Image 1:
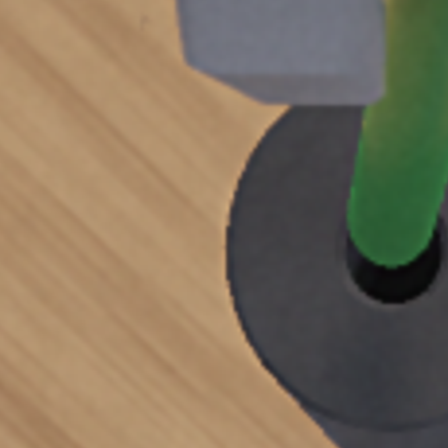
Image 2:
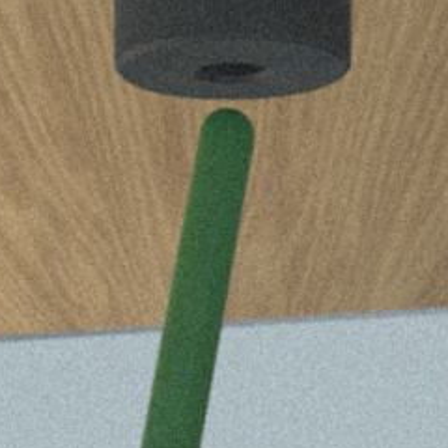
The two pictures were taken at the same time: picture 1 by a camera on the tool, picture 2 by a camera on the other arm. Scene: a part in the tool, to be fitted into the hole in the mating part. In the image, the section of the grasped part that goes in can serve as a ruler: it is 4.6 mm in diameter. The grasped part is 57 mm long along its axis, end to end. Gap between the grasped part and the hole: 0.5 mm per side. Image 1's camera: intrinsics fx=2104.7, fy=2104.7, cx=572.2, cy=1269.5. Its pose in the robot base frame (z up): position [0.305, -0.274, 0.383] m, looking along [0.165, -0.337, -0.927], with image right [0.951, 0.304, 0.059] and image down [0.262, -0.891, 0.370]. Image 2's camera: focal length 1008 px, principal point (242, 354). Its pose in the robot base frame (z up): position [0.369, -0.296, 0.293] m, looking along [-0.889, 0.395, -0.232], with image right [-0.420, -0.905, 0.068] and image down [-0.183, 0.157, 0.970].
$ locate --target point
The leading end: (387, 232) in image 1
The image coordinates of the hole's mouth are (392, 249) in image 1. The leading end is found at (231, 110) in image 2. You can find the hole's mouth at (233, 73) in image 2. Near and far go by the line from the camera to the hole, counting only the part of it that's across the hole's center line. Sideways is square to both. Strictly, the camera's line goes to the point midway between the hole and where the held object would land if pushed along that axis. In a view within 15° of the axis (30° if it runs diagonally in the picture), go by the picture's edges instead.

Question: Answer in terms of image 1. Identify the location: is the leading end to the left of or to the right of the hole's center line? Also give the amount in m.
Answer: 0.0002 m right

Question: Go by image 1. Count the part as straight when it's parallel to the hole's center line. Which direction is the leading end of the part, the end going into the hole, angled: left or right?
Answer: left

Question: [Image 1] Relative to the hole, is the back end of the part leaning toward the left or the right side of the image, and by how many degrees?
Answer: Toward the right side, 13 degrees
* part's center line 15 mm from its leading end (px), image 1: (411, 130)
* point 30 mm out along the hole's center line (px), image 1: (269, 32)
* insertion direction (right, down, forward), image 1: [0.09, -0.17, 0.98]
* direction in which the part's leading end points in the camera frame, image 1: [-0.16, -0.15, 0.97]
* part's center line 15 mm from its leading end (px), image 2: (199, 286)
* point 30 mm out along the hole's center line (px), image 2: (237, 438)
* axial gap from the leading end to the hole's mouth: 0.0031 m
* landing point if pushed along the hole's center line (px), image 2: (231, 72)
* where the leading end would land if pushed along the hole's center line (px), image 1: (396, 249)
